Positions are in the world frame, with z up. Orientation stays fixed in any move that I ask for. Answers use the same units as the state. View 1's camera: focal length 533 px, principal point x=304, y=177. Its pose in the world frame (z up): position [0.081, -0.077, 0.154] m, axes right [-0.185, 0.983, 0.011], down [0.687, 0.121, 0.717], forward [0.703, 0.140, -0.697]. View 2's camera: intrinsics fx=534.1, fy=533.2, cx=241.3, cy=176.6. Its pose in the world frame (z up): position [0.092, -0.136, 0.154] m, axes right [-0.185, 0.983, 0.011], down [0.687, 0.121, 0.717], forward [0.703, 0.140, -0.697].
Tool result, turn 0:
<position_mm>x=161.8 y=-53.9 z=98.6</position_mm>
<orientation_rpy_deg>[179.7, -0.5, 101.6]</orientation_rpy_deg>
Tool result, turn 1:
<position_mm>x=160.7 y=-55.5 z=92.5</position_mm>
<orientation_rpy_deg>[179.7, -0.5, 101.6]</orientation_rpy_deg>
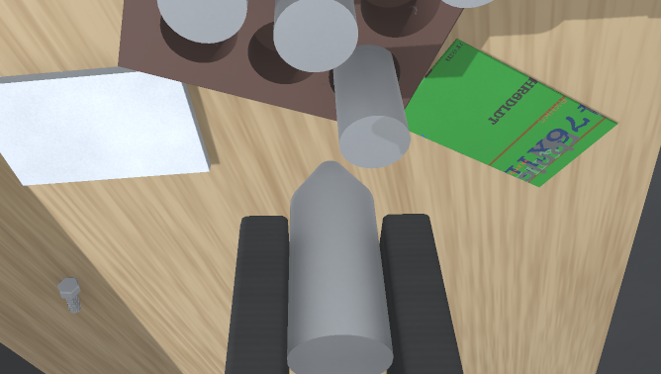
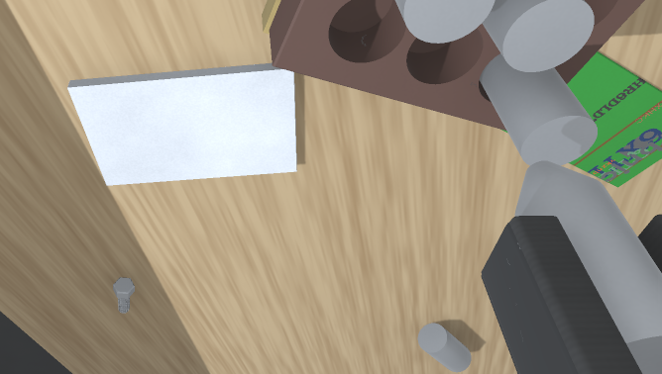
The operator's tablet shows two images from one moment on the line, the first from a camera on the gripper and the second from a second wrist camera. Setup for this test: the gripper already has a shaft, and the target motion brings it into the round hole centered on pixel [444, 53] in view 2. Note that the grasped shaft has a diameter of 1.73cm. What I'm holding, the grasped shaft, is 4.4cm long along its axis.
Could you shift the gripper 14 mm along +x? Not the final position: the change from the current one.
x=14.0 y=0.0 z=0.0
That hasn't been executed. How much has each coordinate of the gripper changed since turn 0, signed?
x=-1.1 y=-1.6 z=-6.1
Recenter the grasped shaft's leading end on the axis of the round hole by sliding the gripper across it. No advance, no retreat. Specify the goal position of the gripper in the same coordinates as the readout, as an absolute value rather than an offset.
x=159.5 y=-66.3 z=92.5
